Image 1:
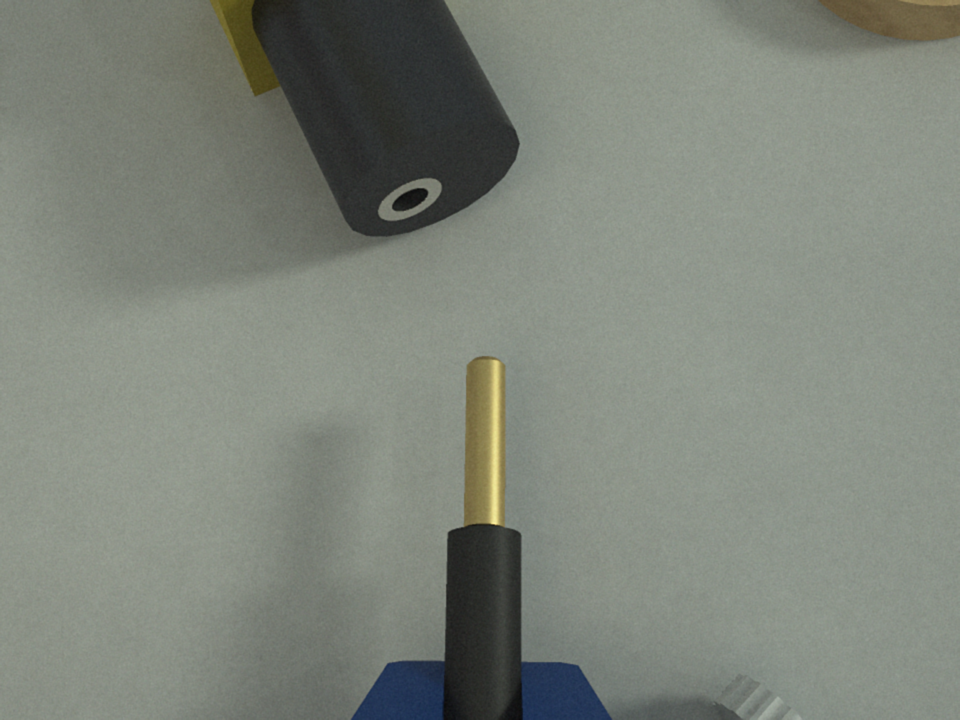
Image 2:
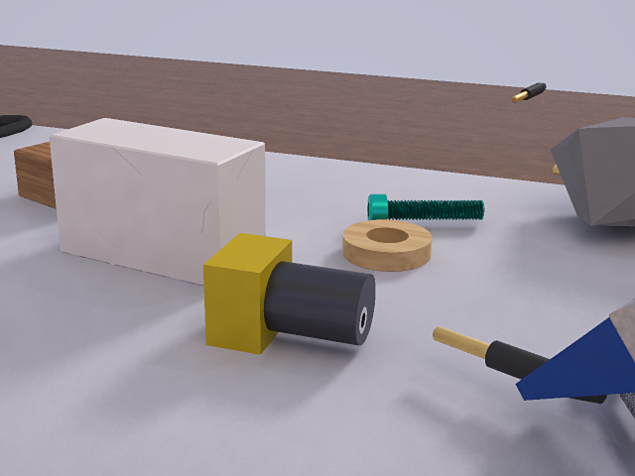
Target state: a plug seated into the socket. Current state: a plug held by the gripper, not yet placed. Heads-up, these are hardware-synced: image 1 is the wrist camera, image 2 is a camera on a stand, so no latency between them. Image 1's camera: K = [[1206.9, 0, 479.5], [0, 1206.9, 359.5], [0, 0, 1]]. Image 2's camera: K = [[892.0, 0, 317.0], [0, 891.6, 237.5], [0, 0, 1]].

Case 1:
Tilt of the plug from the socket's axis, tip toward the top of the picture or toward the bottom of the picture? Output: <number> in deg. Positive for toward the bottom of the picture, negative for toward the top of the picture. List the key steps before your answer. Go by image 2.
Tip at [435, 332]
30 mm back along its center line: [534, 369]
If it were straight, that would be at [551, 351]
The difference has a component of 19.6 px toward the bottom of the picture
At about 4.02 px/mm, that's 19.6 / 4.02 = 4.9 mm
Its tail end leans asin(4.9 / 30) = 9° that way, so its tip points toward the top of the picture
Final answer: -9
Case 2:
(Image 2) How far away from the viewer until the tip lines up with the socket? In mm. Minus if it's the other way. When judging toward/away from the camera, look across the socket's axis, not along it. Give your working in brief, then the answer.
Image 2: tip at [435, 332], socket at [363, 320]
Image 1: tip at [486, 361], socket at [410, 199]
Let g be the gap along the axis, d the offset away from image 2's camera, and s the offset downward in image 2
s ≈ 0.2 mm
In image 2 it looks 19.5 mm out along the axis: 0.97 g + 0.23 d = 19.5
In image 1 it looks -0.5 mm across the axis (right is positive): 0.82 d - 0.57 s = -0.5
Solving: g = 20.2 mm, d = -0.5 mm
Final answer: 0.5
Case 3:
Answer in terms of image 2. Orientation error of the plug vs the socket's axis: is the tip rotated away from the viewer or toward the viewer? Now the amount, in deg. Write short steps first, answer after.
If it were straight, the plug would be seen about 82° from end-on
It's seen about 58° from end-on
Its tail end leans 82 - 58 = 24° toward the viewer, so its tip points away from the viewer
Final answer: Away, 24°
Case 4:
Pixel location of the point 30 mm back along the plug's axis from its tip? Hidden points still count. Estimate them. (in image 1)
[482, 661]
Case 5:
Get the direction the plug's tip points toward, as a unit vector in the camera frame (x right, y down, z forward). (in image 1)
[0.01, -0.93, 0.37]
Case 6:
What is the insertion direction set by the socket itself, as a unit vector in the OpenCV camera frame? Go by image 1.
[-0.43, -0.85, 0.31]
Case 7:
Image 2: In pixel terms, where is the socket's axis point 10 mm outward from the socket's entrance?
[398, 326]
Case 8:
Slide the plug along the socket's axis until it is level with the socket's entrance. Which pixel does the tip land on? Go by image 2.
[362, 321]
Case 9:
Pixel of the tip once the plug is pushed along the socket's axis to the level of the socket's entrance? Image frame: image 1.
[405, 201]
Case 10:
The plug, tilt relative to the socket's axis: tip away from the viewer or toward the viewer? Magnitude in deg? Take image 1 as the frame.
Away, 6°
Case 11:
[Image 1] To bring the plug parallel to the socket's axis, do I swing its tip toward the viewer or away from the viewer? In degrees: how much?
Toward, 6°
